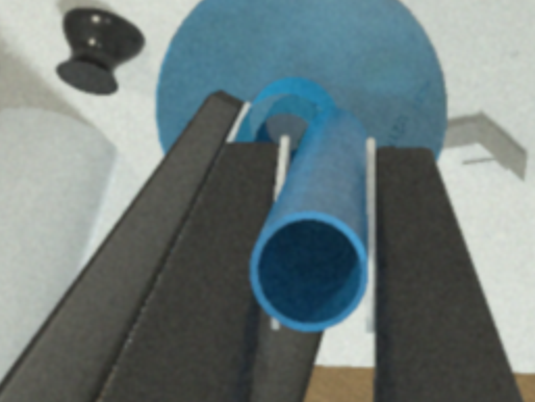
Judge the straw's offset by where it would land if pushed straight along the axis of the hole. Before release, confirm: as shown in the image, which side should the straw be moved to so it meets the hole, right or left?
Left
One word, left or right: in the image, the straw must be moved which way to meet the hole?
left
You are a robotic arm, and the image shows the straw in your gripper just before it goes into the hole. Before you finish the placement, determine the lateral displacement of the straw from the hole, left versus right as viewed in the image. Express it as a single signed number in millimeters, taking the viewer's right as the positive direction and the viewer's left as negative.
+9.8 mm
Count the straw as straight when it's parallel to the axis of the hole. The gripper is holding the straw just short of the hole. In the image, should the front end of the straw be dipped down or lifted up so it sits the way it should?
up
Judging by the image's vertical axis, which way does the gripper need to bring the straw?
Down
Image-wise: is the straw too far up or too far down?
Too far up
